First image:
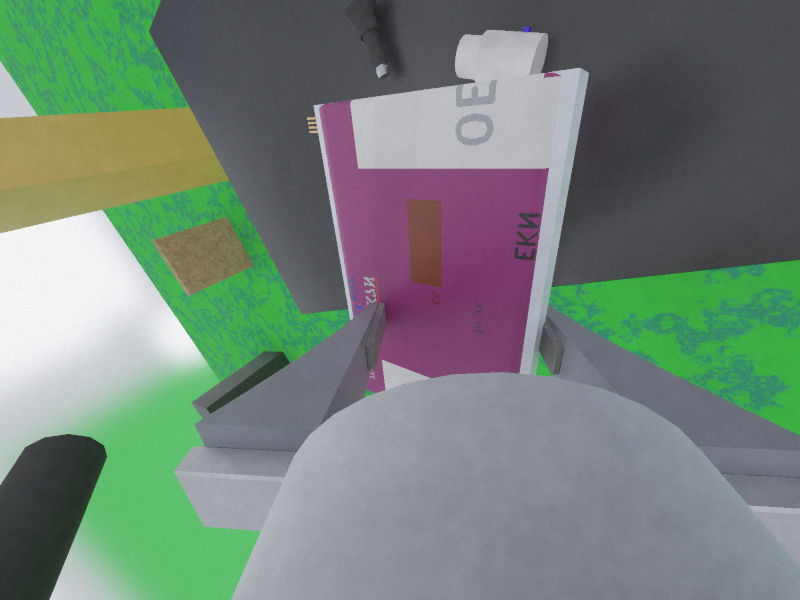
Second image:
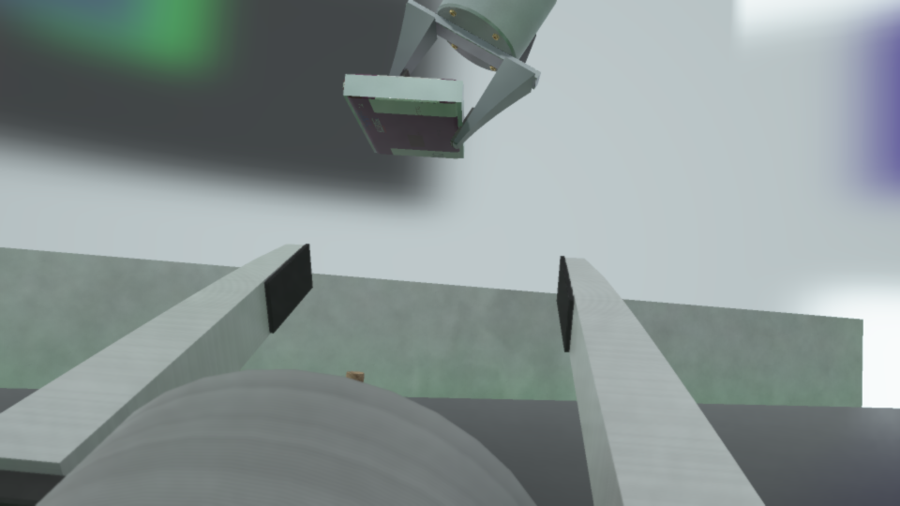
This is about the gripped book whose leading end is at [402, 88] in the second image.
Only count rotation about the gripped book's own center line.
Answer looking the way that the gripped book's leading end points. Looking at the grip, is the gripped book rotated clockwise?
Yes
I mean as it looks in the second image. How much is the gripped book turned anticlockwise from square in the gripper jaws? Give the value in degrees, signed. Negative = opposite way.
27.9
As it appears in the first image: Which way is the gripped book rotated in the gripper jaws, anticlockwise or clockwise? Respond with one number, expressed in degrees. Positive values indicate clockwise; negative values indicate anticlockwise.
27.9
